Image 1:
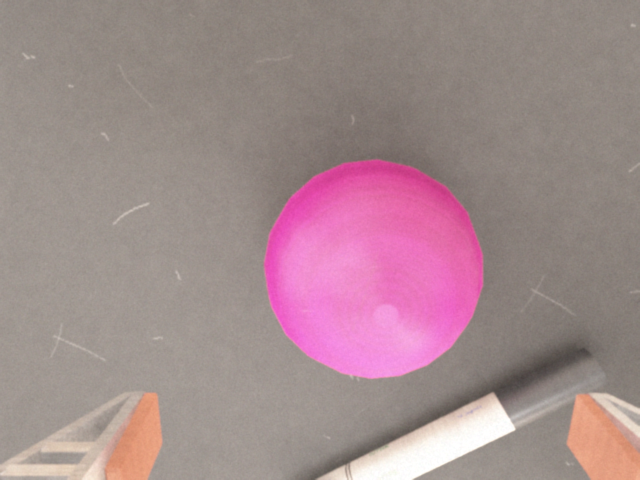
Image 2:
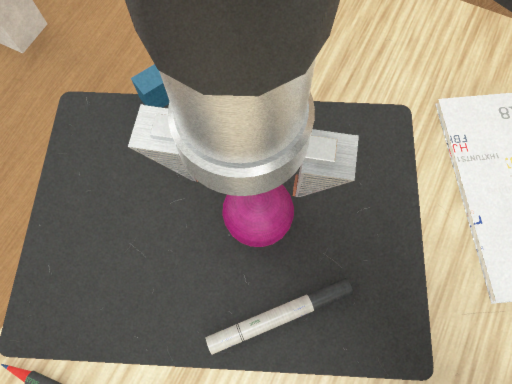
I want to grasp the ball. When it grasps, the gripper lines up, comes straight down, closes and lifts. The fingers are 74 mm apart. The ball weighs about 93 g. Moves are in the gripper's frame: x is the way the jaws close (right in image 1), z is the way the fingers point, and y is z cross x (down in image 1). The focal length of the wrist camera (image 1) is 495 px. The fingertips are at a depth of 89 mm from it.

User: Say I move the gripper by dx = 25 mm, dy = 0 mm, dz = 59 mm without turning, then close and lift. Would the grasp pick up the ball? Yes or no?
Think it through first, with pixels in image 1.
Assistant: Open fingertips: [306, 288] and [556, 290]
Their height above the table: 45 mm
Way in: a finger hits the ball at [302, 298].
Answer: No

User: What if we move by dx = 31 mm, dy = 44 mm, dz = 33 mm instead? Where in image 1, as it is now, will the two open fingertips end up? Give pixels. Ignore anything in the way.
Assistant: [325, 475] and [596, 476]

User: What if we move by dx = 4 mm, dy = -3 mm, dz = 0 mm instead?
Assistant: [179, 404] and [593, 405]

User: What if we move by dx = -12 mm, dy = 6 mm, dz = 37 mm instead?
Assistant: [155, 343] and [447, 344]

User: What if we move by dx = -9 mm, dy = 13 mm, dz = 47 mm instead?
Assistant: [179, 346] and [446, 347]

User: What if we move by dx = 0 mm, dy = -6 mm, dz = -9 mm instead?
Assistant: [139, 422] and [606, 423]

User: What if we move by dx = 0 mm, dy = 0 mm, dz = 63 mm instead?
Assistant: [222, 281] and [468, 283]
